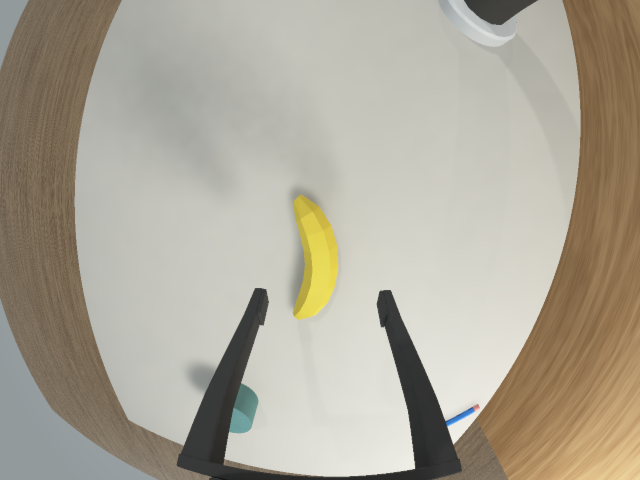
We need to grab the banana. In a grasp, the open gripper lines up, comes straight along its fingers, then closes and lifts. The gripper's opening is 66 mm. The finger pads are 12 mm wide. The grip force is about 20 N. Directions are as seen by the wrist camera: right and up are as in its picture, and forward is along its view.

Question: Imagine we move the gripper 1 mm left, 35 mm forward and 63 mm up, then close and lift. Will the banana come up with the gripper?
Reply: No
